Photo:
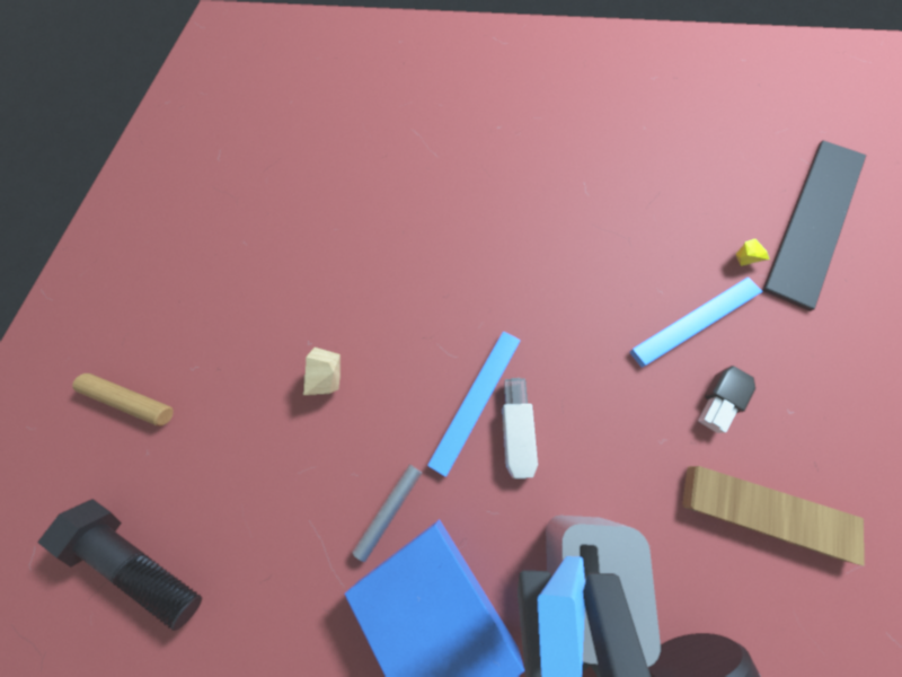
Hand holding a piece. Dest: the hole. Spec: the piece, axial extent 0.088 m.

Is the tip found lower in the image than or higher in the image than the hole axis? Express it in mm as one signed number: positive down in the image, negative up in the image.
-0.4
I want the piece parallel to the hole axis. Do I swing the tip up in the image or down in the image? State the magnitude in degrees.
up, 5.7°
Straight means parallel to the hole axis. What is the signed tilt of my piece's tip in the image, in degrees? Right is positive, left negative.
14.9°
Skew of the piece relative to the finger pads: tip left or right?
right
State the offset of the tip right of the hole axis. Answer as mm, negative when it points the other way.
-11.8
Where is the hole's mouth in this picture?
[589, 562]
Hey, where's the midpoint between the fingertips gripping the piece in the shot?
[566, 581]
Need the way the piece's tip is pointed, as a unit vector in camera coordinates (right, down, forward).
[0.31, 0.42, 0.85]
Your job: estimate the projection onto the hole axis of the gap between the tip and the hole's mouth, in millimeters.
23.7 mm
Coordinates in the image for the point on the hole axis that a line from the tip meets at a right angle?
[608, 577]
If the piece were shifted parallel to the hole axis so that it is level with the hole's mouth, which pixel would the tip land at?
[560, 561]
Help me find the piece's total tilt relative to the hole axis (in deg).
16.0°
